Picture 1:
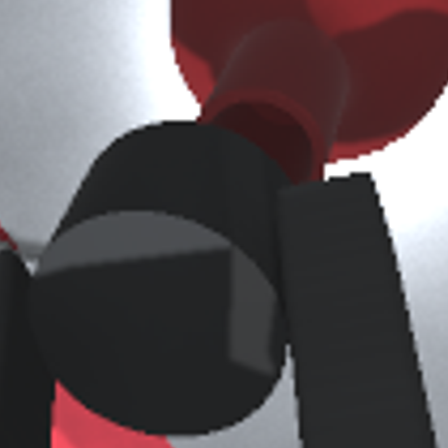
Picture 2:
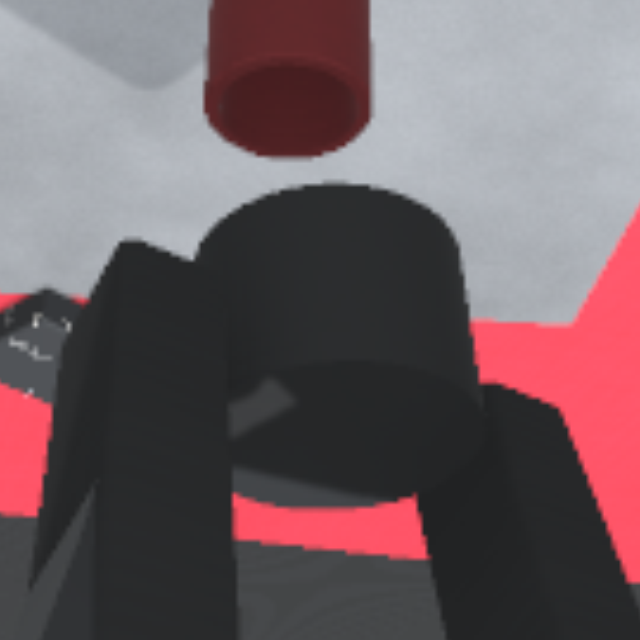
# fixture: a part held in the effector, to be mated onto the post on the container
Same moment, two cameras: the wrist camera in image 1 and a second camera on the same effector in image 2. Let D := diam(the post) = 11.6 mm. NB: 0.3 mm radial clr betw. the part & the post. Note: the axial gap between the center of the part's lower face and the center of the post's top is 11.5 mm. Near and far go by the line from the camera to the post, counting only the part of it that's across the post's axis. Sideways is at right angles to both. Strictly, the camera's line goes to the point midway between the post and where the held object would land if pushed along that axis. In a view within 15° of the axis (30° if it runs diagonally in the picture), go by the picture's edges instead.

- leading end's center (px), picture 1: (191, 223)
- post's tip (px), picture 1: (256, 155)
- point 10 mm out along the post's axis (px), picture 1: (233, 209)
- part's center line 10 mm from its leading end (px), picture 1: (162, 305)
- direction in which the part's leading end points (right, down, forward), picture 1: [0.21, -0.35, 0.91]
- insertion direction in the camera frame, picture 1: [0.24, -0.26, 0.93]
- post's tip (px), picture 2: (288, 110)
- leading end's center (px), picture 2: (326, 267)
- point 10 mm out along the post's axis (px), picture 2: (287, 233)
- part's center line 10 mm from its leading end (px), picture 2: (335, 404)
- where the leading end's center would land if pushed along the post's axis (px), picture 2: (325, 124)
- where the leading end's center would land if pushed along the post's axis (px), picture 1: (221, 160)
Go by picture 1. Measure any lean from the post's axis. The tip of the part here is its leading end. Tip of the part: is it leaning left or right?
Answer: Left.
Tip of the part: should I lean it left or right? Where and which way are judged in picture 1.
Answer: Right.
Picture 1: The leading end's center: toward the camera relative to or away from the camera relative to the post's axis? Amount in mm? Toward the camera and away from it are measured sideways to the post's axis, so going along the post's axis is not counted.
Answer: away, 2 mm
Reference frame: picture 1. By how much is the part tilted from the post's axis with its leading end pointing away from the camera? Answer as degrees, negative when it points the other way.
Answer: -4
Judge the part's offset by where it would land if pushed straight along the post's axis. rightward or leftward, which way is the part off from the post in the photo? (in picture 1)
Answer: leftward
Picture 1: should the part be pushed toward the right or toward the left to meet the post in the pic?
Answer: toward the right
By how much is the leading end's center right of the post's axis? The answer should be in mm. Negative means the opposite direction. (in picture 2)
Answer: 3
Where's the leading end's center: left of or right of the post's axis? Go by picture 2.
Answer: right
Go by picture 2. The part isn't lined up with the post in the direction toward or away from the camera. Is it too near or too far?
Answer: Too far
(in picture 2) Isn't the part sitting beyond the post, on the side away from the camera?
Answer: Yes
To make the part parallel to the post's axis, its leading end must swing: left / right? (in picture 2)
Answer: right
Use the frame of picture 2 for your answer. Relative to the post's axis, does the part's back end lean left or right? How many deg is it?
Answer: right, 2°
